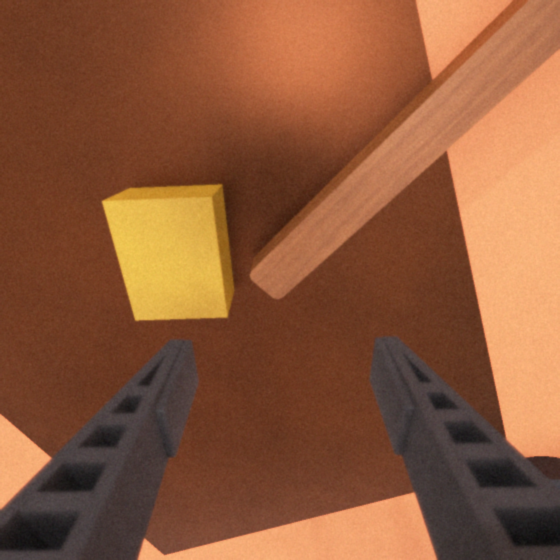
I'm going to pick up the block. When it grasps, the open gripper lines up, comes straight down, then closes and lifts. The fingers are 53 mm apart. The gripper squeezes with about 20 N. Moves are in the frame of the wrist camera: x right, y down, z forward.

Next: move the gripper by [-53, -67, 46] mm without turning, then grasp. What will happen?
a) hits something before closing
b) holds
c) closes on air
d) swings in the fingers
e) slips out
b

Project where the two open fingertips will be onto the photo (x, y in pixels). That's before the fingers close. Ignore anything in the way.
[102, 183] and [222, 181]
